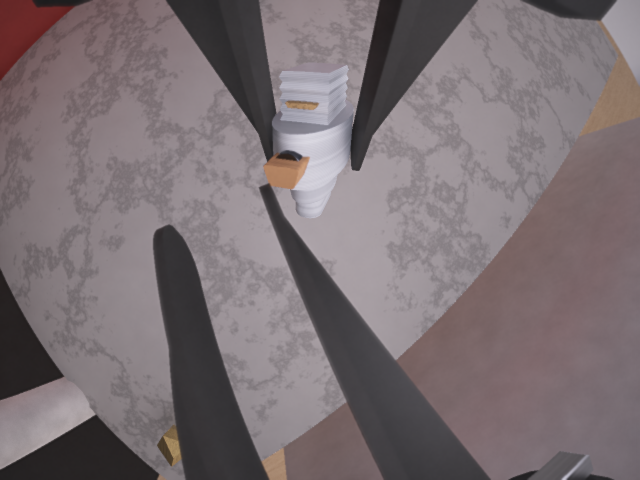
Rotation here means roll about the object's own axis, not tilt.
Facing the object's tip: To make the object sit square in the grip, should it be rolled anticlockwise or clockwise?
Clockwise
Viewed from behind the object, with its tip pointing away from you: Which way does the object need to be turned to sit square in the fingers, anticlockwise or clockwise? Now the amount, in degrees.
Anticlockwise, 17°
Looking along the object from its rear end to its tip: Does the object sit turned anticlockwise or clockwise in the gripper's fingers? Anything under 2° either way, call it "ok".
Clockwise
